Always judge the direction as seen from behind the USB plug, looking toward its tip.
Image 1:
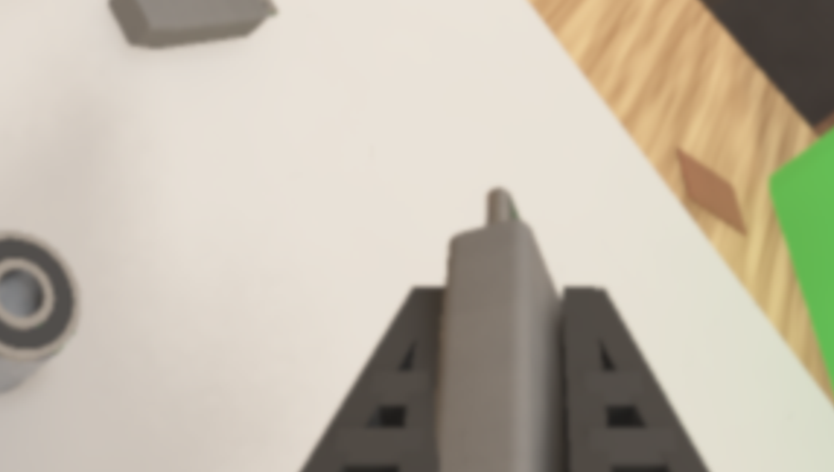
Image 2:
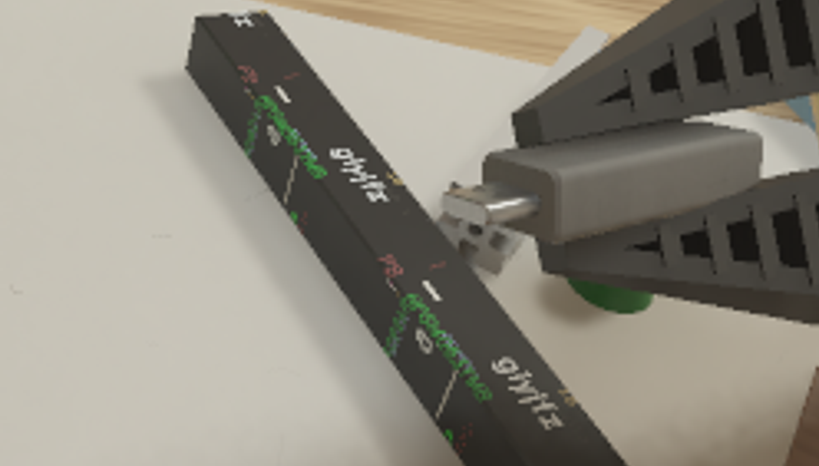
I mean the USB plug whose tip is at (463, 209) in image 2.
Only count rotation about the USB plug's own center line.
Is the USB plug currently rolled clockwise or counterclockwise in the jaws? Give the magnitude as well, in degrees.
counterclockwise, 18°
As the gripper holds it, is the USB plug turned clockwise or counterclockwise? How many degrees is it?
counterclockwise, 18°
